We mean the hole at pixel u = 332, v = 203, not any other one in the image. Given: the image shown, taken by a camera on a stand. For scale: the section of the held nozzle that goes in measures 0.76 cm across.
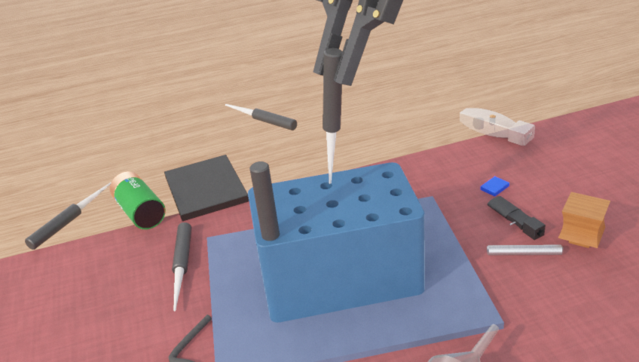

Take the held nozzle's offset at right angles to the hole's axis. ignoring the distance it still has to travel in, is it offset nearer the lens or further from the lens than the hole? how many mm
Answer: further from the lens, 12.7 mm

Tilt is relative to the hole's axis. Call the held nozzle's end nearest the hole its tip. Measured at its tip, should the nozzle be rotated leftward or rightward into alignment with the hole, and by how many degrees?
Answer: Rightward, 6°

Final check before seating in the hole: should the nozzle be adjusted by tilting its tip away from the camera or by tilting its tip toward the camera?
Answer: It should be adjusted by tilting its tip 2° toward the camera.

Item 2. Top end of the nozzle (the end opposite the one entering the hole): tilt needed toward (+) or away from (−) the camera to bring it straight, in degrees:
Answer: -2°

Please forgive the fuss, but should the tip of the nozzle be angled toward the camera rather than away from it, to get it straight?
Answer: Yes
